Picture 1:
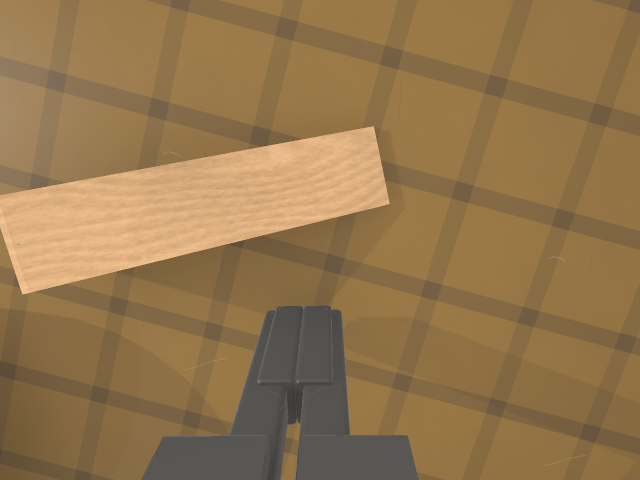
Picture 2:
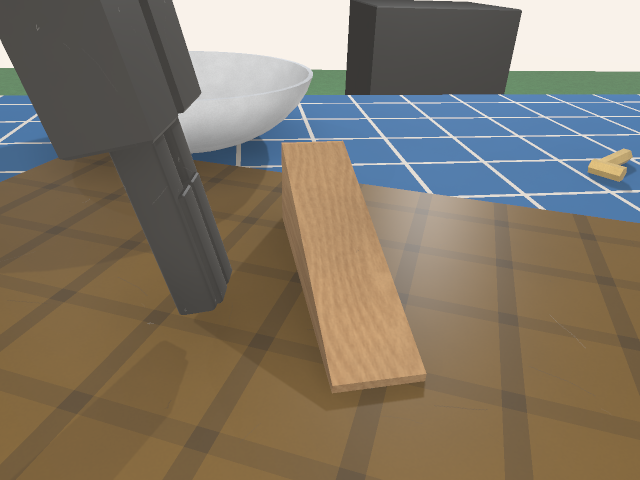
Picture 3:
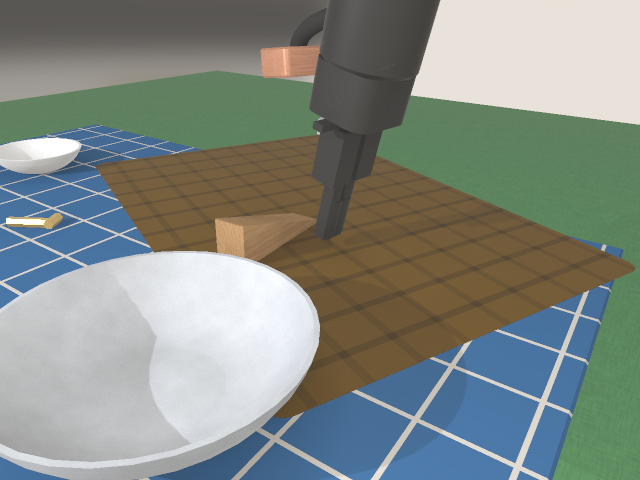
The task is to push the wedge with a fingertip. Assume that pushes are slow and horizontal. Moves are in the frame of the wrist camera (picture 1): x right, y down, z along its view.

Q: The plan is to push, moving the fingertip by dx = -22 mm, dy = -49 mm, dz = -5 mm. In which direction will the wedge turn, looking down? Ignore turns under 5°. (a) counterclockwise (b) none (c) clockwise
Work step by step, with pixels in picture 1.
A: The push goes from (304, 323) to (239, 186).
In picture 1, it goes mostly up.
The center of mass is at (178, 211).
The push's line passes right of the center of mass.
Pushing up, right of the center of mass, turns it counterclockwise.
Answer: a

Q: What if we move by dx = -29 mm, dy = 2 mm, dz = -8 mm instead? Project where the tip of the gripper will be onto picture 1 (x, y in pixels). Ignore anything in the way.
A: (219, 335)

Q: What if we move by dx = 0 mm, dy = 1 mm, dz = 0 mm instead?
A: (304, 327)

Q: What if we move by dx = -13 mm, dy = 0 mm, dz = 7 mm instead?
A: (272, 319)
